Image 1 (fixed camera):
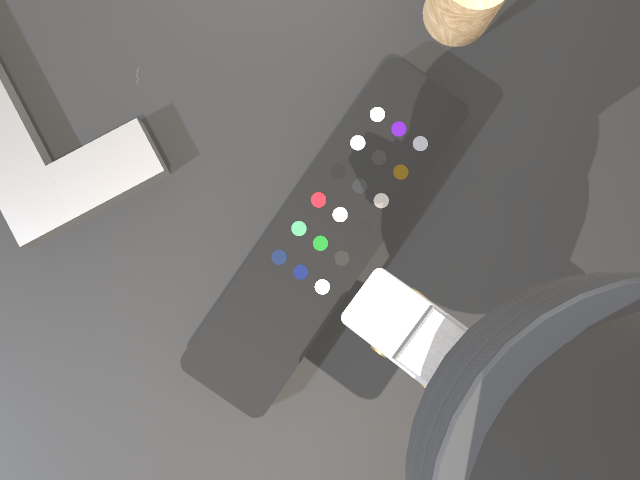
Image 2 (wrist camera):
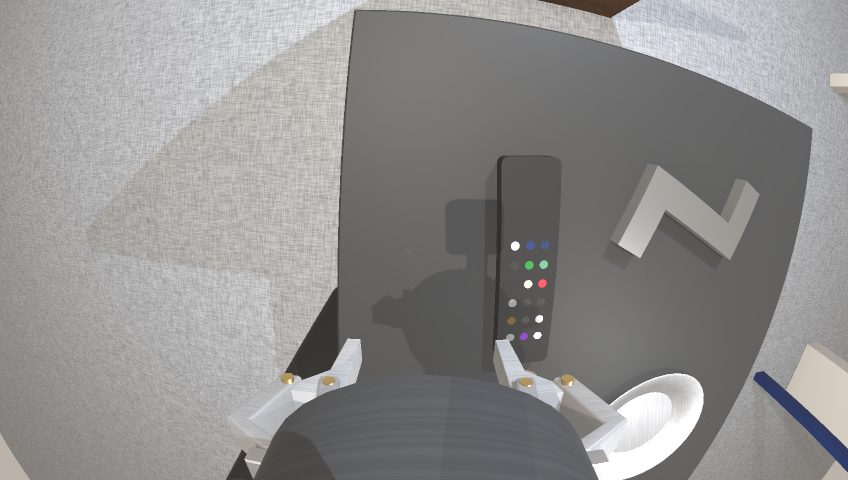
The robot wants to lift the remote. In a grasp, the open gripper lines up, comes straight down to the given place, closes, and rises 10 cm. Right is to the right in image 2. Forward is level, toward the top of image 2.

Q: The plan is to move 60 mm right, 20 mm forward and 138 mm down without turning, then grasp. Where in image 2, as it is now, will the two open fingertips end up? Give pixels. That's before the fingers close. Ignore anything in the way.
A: (470, 227) and (541, 228)

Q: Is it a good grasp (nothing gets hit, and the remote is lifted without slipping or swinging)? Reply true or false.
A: false
